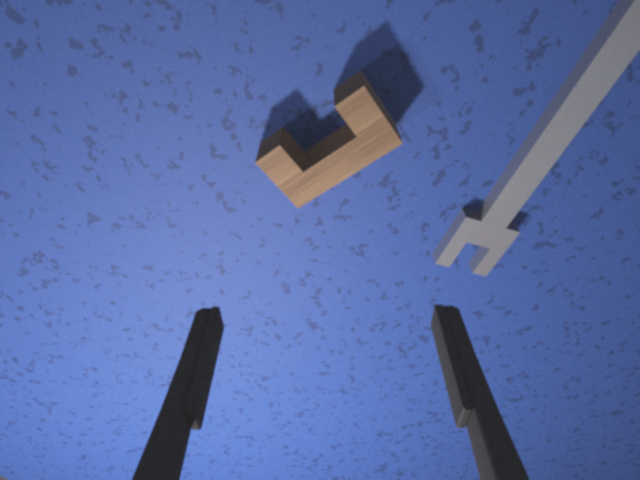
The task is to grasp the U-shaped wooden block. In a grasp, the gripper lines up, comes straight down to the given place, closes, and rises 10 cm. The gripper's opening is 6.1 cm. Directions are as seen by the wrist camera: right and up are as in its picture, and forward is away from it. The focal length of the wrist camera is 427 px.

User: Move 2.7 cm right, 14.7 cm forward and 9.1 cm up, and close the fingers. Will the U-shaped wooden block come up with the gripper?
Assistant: Yes

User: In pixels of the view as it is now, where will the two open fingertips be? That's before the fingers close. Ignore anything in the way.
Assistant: (317, 131) and (413, 130)

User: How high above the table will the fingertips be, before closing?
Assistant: 1.7 cm

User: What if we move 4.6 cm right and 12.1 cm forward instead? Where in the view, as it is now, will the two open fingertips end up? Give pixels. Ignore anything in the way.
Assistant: (351, 278) and (457, 277)

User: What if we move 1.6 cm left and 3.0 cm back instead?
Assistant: (118, 340) and (394, 337)

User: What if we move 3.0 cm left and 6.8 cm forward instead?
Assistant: (191, 289) and (326, 287)
